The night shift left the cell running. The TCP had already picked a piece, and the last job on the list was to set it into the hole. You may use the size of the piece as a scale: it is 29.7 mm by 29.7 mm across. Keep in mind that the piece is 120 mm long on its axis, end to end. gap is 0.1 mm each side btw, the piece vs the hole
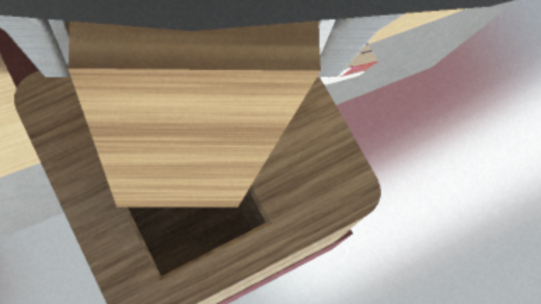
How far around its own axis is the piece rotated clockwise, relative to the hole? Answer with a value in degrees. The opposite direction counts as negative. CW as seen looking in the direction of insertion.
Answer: 27
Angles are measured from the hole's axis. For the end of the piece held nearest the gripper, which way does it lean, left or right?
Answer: right
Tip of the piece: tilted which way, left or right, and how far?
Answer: 2° to the left
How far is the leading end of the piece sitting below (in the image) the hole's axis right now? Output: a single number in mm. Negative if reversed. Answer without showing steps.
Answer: -10.8
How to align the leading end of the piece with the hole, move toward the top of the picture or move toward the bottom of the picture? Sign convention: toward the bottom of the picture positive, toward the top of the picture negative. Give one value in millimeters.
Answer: 10.8
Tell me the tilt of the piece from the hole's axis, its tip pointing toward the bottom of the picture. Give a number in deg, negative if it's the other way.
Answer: -1
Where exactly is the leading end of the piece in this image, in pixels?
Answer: [177, 147]
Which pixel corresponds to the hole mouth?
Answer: [187, 196]
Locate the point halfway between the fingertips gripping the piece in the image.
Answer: [191, 5]
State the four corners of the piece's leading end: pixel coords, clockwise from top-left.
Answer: [119, 89], [236, 90], [237, 206], [116, 206]
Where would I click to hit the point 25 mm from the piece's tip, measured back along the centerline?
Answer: [179, 125]
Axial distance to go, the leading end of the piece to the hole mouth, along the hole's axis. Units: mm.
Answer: Hard to tell when looking along the axis: probably 0 to 22 mm. A look from the side would settle it.
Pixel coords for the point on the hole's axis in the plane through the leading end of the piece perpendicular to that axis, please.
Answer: [187, 189]
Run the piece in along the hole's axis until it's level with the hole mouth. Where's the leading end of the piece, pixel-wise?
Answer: [178, 155]
